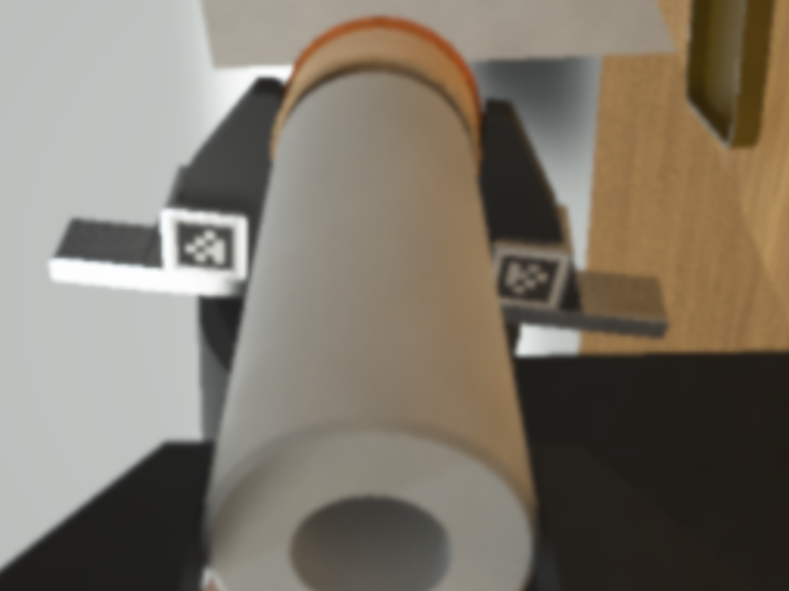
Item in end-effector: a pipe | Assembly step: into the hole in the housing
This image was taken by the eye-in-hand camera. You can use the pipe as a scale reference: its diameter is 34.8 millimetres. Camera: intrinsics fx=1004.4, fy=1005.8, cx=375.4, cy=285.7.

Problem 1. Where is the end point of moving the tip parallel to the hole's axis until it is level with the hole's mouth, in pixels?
(375, 157)

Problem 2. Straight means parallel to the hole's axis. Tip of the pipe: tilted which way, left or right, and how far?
3° to the left

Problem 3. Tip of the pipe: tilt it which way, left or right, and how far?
3° to the right

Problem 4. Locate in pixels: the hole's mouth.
(375, 157)

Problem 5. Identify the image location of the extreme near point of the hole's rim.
(388, 62)

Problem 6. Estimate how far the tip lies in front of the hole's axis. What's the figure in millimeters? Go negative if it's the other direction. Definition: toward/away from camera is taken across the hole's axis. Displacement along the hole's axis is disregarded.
0

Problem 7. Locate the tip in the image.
(373, 166)

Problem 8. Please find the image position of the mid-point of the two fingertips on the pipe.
(371, 462)

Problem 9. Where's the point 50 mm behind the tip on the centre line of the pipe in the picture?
(372, 329)

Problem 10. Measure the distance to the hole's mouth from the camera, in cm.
18.4 cm

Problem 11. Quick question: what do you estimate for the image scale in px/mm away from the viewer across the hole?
5.2

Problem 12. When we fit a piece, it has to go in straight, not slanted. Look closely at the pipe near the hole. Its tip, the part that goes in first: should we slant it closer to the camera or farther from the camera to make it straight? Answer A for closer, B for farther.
B

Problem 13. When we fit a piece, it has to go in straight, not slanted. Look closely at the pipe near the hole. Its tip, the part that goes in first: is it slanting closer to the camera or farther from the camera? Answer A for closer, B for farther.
A

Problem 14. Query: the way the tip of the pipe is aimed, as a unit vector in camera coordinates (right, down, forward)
[0.00, -0.54, 0.84]
